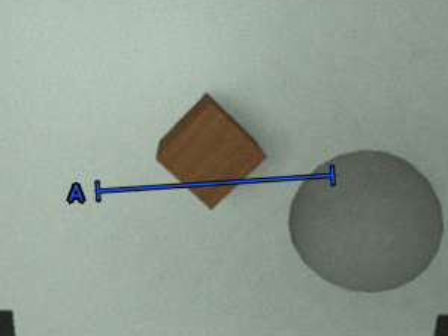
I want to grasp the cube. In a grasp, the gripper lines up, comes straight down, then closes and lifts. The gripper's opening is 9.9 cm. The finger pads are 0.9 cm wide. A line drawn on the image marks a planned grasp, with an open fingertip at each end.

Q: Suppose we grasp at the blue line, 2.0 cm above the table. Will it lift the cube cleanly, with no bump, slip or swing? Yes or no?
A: No
